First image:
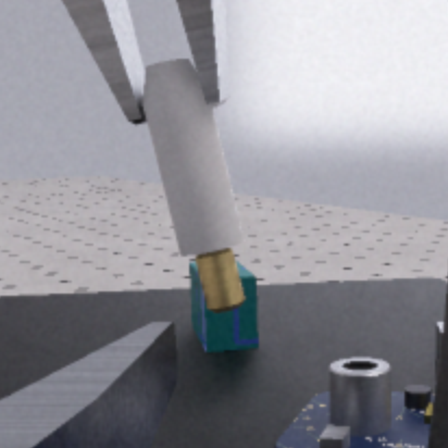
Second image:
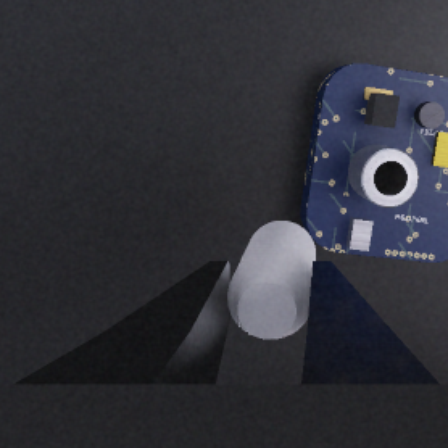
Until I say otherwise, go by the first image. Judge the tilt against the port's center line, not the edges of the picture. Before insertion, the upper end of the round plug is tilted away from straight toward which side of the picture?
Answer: Left
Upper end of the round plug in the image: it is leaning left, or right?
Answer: left
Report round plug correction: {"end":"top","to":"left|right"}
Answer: {"end":"top","to":"right"}
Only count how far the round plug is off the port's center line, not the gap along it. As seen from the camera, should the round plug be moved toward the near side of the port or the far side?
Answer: far
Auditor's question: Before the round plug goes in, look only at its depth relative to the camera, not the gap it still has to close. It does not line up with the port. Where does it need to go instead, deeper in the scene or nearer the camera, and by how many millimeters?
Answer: Deeper in the scene, 7.5 mm
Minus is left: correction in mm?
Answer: 30.3 mm
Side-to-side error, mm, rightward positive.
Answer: -30.3 mm
